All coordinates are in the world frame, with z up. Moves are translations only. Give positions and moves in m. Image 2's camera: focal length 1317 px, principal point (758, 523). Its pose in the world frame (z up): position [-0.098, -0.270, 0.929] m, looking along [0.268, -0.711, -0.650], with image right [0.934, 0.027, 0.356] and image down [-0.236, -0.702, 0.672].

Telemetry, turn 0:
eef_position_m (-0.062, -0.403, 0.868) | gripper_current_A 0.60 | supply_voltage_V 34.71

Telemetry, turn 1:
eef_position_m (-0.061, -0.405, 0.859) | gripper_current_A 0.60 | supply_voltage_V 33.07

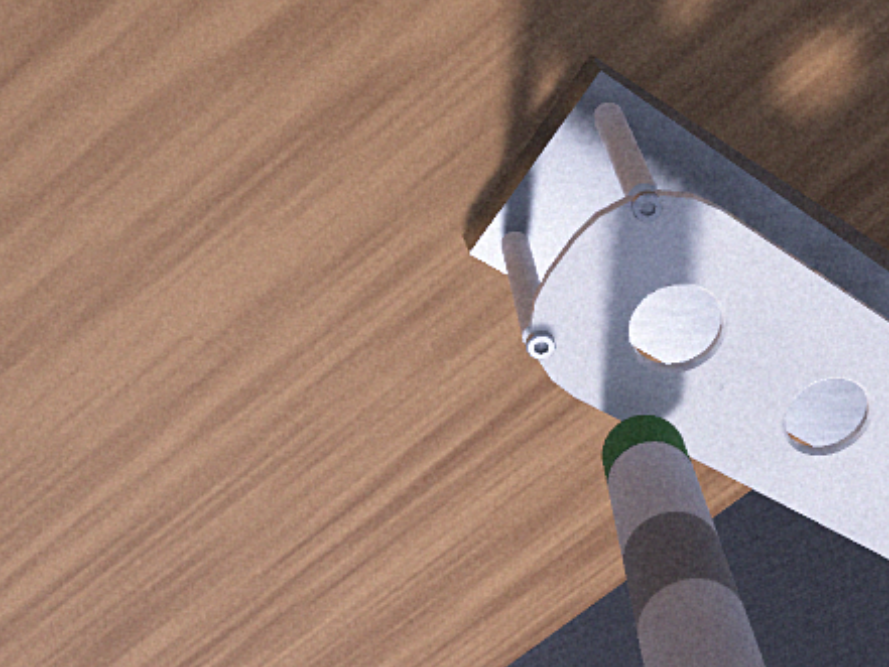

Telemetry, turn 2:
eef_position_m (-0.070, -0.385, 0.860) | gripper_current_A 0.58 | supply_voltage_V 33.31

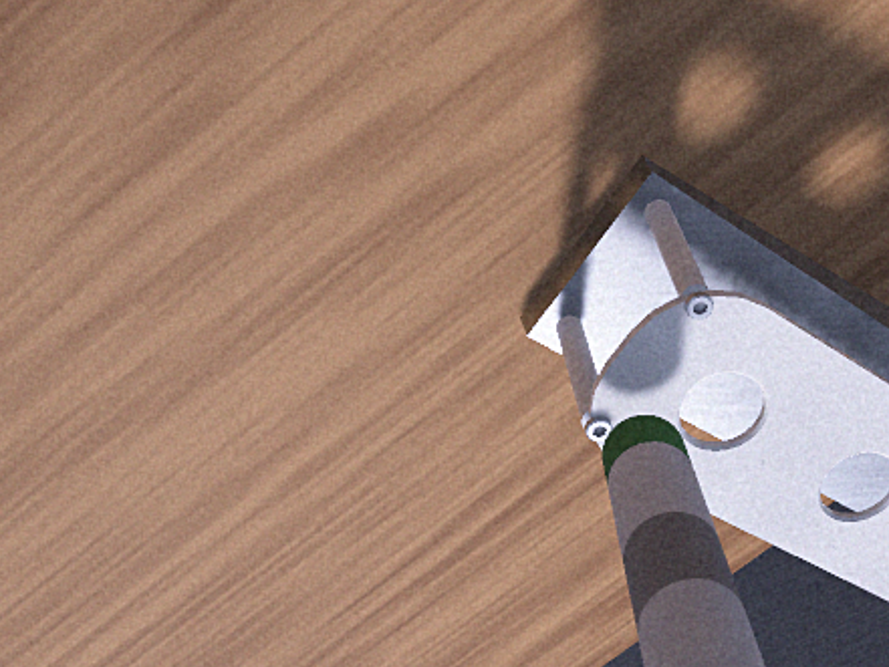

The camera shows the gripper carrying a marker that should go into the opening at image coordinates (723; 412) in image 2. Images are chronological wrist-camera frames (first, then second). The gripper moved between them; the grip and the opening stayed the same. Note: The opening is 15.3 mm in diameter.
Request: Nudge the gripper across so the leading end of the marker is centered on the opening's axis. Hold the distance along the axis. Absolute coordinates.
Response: (-0.054, -0.386, 0.862)
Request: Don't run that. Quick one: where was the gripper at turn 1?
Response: (-0.061, -0.405, 0.859)
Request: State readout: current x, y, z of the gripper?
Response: (-0.070, -0.385, 0.860)
